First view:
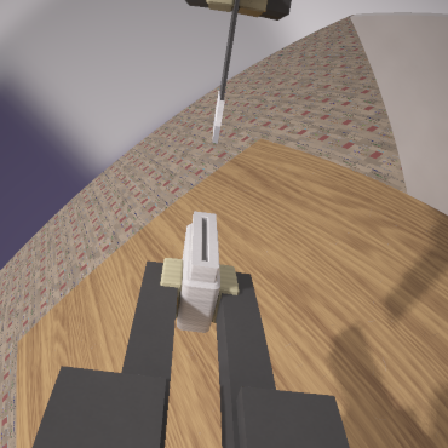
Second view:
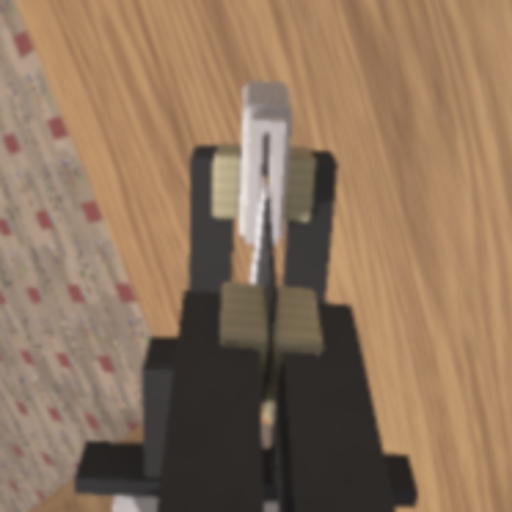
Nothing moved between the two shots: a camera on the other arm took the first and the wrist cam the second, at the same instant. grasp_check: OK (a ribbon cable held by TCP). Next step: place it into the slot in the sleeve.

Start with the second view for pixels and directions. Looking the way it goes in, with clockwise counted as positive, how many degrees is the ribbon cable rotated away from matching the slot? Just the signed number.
+3
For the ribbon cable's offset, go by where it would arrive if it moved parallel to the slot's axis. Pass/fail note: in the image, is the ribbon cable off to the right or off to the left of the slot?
Off to the left
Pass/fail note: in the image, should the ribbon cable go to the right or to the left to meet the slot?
To the right
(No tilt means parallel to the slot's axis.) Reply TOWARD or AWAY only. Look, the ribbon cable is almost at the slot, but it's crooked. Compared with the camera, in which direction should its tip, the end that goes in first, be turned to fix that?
TOWARD
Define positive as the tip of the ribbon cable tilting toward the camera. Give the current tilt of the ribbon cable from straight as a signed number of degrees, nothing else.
-3
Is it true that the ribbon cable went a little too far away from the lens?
No
